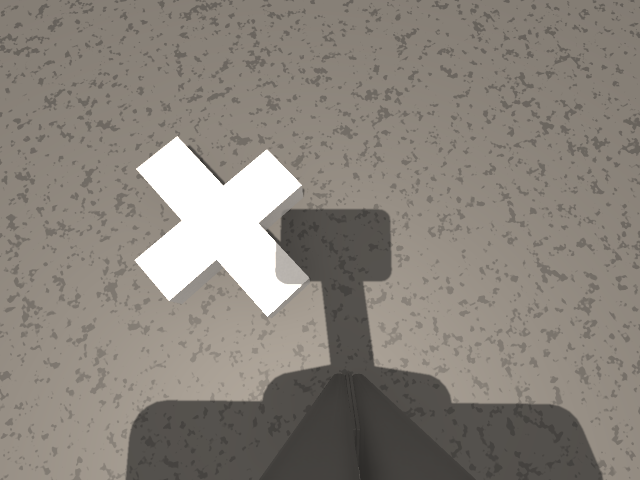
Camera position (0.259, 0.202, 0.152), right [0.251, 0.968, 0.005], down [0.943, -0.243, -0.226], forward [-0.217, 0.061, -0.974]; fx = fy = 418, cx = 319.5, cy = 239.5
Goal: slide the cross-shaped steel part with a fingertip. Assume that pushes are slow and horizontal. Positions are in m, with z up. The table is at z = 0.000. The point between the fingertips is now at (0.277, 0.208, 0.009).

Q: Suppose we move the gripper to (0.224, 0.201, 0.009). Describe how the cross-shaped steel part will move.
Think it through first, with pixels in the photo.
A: The push goes from (348, 387) to (287, 238).
In the photo, it goes mostly up.
The center of mass is at (224, 226).
The push's line passes right of the center of mass.
Pushing up, right of the center of mass, turns it counterclockwise.
Answer: It slides, and turns counterclockwise by about 20° (seen from above).
